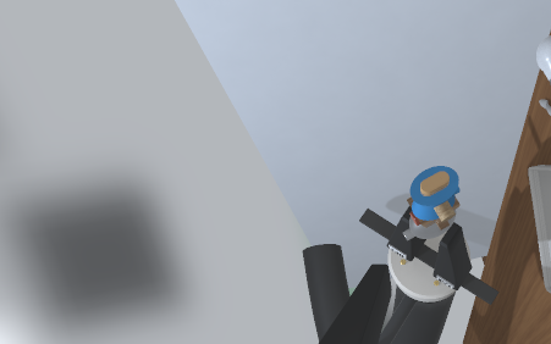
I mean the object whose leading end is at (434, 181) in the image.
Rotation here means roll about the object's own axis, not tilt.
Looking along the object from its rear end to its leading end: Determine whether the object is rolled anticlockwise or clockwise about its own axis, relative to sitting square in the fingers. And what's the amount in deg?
Anticlockwise, 26°
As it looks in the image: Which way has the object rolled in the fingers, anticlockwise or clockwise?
Clockwise
